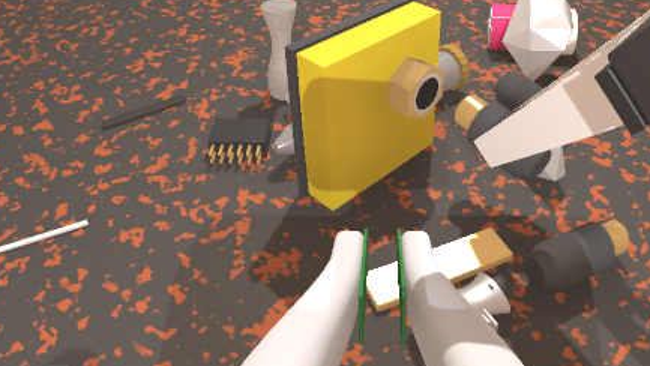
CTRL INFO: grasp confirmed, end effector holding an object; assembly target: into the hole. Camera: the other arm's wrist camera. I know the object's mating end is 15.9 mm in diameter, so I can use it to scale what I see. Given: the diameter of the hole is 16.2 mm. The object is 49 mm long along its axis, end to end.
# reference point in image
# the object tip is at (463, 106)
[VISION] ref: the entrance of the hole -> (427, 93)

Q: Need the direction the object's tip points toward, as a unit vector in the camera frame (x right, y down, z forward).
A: [-0.64, -0.50, 0.58]
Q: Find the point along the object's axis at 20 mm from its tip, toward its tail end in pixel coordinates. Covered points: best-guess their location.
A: (493, 129)
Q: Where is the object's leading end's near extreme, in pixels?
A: (458, 103)
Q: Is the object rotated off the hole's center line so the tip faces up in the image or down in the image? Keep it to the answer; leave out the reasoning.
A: Up
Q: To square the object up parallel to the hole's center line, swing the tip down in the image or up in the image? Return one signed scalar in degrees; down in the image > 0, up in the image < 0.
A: +10
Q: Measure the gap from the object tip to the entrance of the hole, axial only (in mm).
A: 11
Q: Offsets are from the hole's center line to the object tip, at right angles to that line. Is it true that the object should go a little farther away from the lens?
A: No
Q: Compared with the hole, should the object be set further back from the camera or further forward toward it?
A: Further forward
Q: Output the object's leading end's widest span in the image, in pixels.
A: 23
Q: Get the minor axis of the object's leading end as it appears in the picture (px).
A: 11
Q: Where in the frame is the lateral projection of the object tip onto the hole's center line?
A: (445, 102)
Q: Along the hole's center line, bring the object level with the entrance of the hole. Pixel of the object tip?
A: (445, 97)
